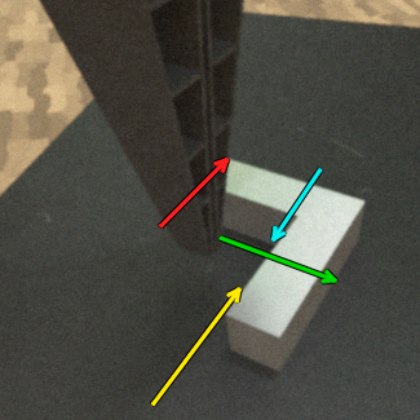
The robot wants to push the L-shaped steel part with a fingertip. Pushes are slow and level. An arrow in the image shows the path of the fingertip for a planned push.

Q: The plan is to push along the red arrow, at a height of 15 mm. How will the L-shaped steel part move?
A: It slides, and turns clockwise by about 30° (seen from above).
